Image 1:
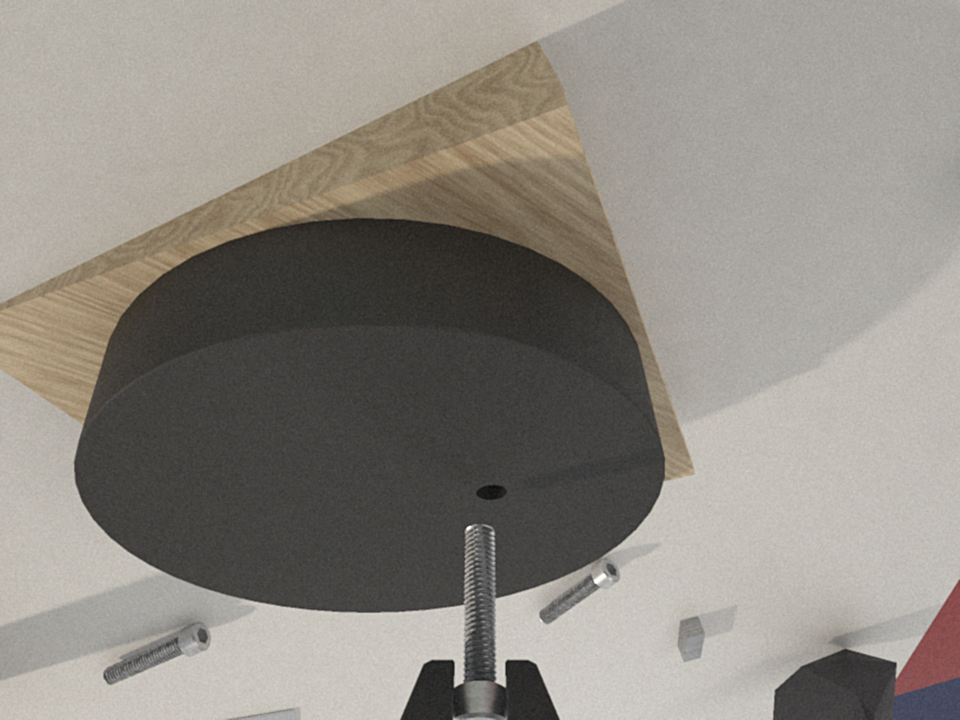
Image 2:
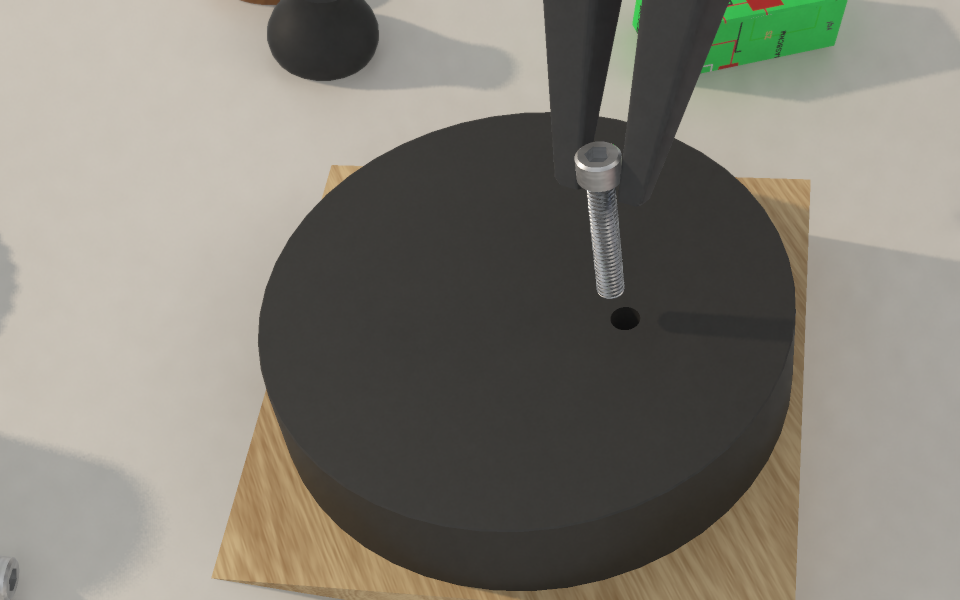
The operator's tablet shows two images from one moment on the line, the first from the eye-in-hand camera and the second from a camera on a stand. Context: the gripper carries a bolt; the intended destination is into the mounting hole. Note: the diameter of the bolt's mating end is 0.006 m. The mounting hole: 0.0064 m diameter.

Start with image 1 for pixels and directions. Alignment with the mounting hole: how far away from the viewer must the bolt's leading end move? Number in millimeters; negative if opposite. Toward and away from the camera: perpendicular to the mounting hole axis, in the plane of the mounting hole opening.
0.0
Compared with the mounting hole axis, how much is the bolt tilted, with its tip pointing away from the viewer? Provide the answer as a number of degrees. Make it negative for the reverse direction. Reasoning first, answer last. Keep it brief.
Tip at [480, 530]
30 mm back along its center line: [480, 682]
If it were straight, that would be at [490, 686]
The difference has a component of 4.5 px toward the viewer
At about 1.69 px/mm, that's 4.5 / 1.69 = 2.7 mm
Its tail end leans asin(2.7 / 30) = 5° that way, so its tip points away from the viewer
=> 5
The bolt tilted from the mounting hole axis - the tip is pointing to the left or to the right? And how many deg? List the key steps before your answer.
Tip at [480, 530]
30 mm back along its center line: [480, 682]
If it were straight, that would be at [490, 686]
The difference has a component of 9.6 px to the left
At about 5.72 px/mm, that's 9.6 / 5.72 = 1.7 mm
Its tail end leans asin(1.7 / 30) = 3° that way, so its tip points to the right
=> 3 deg right
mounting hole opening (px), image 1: [491, 492]
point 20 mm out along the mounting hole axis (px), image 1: [498, 585]
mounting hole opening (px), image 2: [625, 318]
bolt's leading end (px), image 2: [610, 290]
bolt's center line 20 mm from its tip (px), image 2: [604, 220]
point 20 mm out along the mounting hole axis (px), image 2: [620, 257]
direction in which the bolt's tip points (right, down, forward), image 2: [0.12, 0.71, 0.69]
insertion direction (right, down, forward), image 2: [0.11, 0.64, 0.76]
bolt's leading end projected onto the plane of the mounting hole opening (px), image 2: [612, 314]
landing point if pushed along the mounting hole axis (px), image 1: [477, 493]
